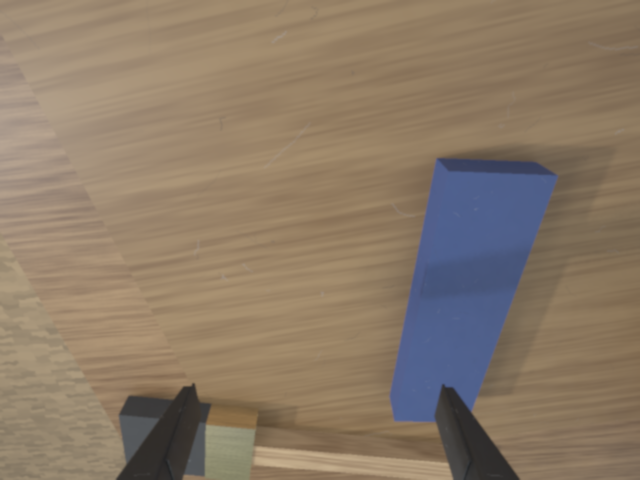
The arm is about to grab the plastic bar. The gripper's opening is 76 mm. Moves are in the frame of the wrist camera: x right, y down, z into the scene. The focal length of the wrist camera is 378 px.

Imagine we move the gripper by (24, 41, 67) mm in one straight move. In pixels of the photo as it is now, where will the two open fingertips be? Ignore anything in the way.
(290, 423) and (443, 424)

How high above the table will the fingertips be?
21 mm

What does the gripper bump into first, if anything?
Nothing

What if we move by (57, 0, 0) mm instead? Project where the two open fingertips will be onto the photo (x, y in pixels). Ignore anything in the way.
(379, 399) and (617, 400)

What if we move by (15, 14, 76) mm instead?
(275, 364) and (421, 365)

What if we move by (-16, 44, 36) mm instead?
(189, 467) and (373, 467)

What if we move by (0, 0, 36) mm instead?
(226, 362) and (410, 363)
